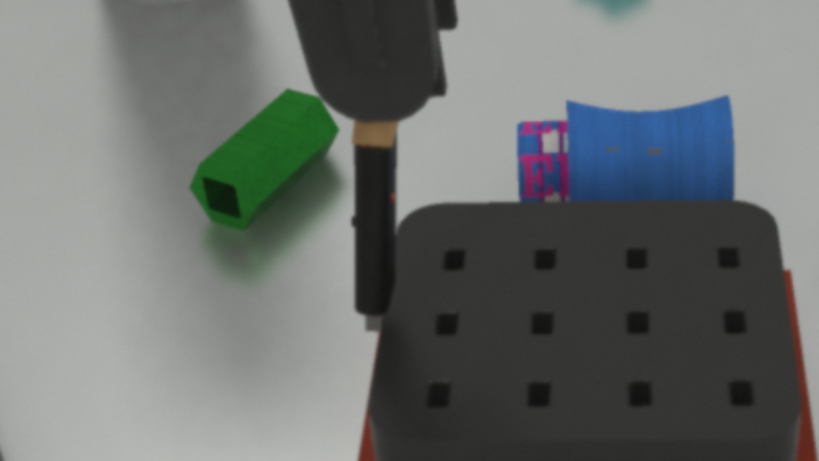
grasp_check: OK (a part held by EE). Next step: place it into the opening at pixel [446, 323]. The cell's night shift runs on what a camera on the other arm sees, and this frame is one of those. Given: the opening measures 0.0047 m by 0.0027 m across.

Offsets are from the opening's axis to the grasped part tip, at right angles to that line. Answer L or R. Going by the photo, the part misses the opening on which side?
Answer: L

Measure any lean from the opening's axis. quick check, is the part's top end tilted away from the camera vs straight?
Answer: yes

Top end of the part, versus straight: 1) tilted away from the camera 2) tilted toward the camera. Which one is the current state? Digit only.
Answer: 1

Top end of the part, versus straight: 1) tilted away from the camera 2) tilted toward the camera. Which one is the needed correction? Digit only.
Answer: 2

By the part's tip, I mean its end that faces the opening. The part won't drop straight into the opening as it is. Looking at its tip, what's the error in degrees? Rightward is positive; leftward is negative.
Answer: -6°
